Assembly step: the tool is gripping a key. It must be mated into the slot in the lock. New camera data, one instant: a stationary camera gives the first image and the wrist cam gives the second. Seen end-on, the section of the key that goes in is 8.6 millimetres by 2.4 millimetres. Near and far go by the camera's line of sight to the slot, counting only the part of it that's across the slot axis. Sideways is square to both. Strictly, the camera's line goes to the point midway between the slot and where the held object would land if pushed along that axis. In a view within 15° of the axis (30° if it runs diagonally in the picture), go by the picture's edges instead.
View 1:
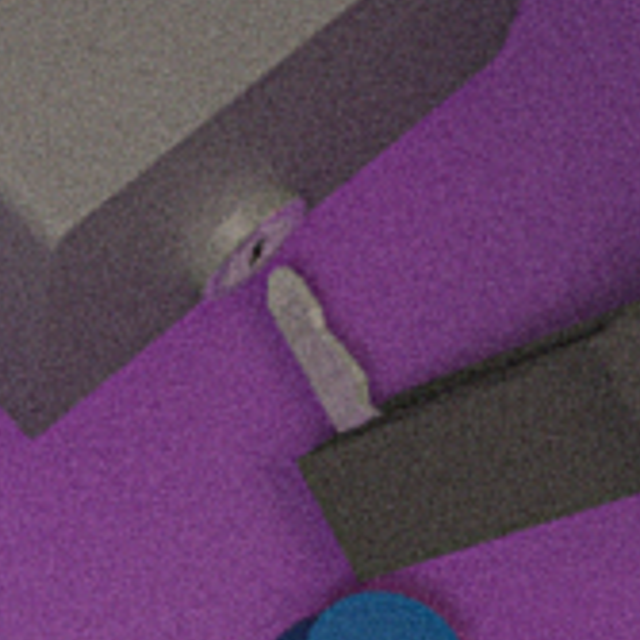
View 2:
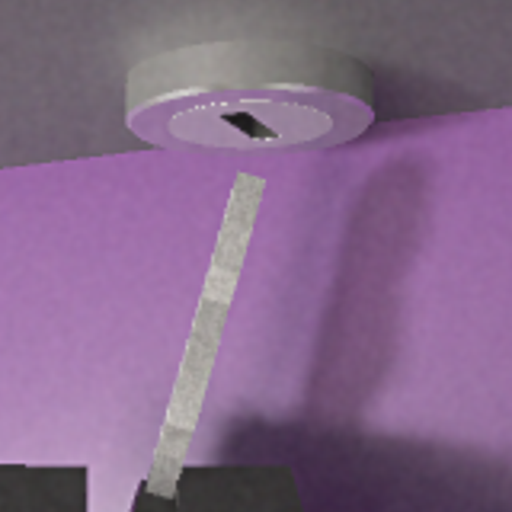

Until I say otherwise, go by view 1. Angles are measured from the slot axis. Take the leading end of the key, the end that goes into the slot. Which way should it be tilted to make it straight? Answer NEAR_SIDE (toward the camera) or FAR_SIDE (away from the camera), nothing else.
NEAR_SIDE
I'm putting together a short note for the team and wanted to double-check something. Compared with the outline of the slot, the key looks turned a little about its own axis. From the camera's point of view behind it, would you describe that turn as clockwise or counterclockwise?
Clockwise
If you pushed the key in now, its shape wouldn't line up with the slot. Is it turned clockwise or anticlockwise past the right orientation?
It's turned clockwise past it.
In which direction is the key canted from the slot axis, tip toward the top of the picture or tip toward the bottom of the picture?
Up
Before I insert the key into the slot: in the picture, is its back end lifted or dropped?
Dropped
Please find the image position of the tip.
[278, 272]
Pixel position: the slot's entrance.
[256, 252]
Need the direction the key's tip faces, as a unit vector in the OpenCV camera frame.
[-0.36, -0.76, 0.54]
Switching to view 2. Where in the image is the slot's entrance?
[250, 125]
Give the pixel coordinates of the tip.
[251, 177]
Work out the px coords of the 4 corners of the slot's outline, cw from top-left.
[217, 114], [245, 110], [281, 136], [254, 139]
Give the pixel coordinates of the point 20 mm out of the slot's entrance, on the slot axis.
[253, 353]
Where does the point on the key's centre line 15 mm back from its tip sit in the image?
[202, 343]
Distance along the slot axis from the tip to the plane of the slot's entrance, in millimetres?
4.7 mm
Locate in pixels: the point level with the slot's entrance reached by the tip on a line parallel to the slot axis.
[250, 125]
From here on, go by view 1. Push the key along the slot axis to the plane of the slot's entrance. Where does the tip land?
[256, 252]
